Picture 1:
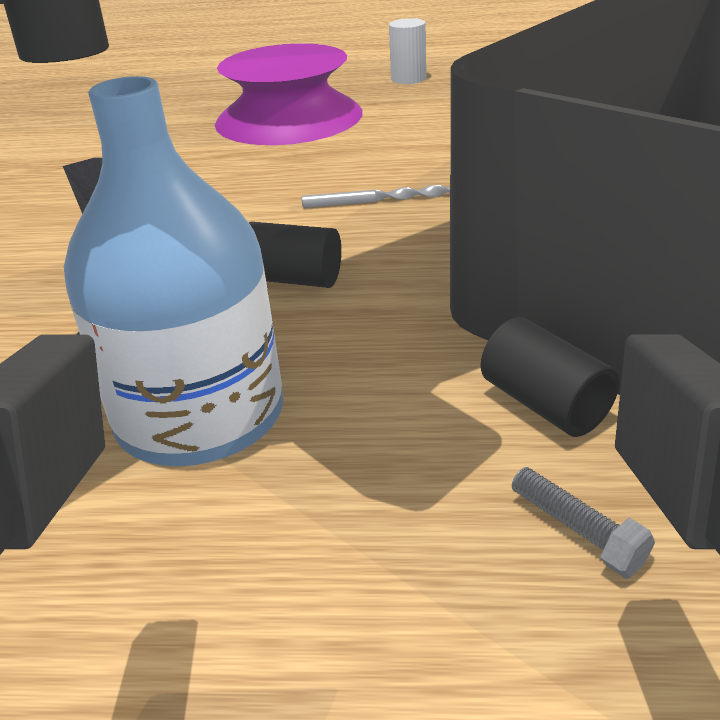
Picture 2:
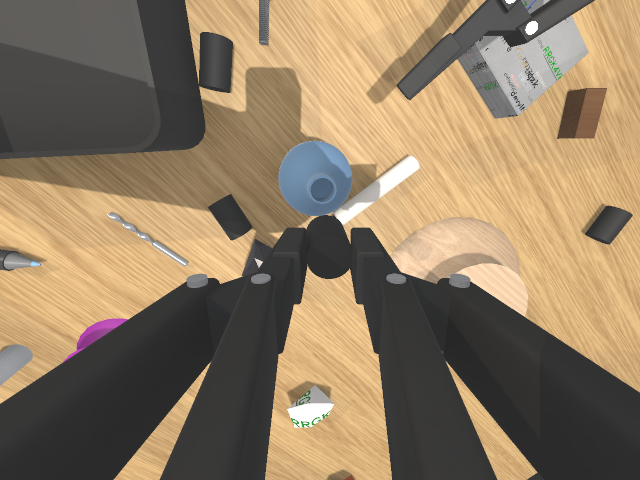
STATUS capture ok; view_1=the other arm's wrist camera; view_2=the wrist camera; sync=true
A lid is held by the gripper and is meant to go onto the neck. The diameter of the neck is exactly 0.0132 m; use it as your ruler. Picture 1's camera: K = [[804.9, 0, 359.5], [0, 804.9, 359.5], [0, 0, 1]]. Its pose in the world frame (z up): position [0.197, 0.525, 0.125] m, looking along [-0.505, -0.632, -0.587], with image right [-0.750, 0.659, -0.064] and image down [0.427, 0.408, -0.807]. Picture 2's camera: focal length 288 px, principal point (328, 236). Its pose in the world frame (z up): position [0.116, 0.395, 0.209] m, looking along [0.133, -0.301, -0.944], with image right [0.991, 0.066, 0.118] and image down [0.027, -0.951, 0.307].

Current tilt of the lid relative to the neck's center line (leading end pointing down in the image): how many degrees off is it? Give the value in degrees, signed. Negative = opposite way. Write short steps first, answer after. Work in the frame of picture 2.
Leading end at (325, 233)
20 mm back along its center line: (328, 250)
If it were straight, that would be at (330, 248)
The difference has a component of 2.0 px down in the image
At about 2.38 px/mm, that's 2.0 / 2.38 = 0.8 mm
Its tail end leans asin(0.8 / 20) = 2° that way, so its leading end points up in the image
Answer: -2

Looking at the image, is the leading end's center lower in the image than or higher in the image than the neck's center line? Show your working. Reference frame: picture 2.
Leading end at (325, 233), neck at (322, 190)
Gap along the axis ≈ 3.6 mm
Pushed straight on, it lands at (324, 231)
Its miss has a component of 41.1 px down in the image
Scale that way ≈ 2.12 px/mm
Offset = 41.1 / 2.12 = 19.4 mm
Answer: lower

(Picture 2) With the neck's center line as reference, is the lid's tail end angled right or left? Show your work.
Leading end at (325, 233)
20 mm back along its center line: (328, 250)
If it were straight, that would be at (330, 248)
The difference has a component of 2.0 px left
At about 2.52 px/mm, that's 2.0 / 2.52 = 0.8 mm
Its tail end leans asin(0.8 / 20) = 2° that way, so its leading end points right
Answer: left

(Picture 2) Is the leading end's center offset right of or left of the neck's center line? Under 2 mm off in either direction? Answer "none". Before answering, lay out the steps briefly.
Leading end at (325, 233), neck at (322, 190)
Gap along the axis ≈ 3.6 mm
Pushed straight on, it lands at (324, 231)
Its miss has a component of 1.6 px right
Scale that way ≈ 2.16 px/mm
Offset = 1.6 / 2.16 = 0.7 mm
Answer: none
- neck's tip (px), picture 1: (122, 86)
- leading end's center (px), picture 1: (64, 52)
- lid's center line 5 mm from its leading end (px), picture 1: (58, 26)
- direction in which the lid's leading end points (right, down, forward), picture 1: [0.07, 0.84, 0.54]
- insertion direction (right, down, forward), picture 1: [0.06, 0.81, 0.59]
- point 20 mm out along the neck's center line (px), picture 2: (327, 198)
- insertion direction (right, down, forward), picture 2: [-0.12, -0.31, 0.94]
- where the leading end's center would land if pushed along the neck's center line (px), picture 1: (69, 70)

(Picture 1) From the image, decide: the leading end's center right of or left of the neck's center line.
left

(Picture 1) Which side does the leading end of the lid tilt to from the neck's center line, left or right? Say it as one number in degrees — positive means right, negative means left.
-1
